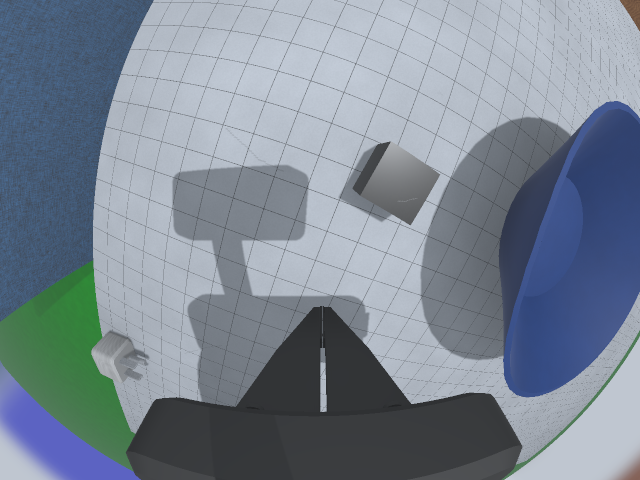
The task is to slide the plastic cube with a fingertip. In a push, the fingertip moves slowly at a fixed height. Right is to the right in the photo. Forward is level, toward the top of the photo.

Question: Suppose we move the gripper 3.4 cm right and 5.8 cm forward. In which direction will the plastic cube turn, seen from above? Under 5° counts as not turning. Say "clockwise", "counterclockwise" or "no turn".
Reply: counterclockwise

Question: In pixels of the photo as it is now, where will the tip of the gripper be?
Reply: [401, 192]

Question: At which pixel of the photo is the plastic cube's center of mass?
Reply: [393, 181]

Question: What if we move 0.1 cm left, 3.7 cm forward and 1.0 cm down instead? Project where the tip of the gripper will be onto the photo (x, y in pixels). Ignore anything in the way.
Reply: [319, 231]

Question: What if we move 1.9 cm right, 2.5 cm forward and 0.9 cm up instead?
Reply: [367, 273]

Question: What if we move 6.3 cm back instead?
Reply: [321, 390]
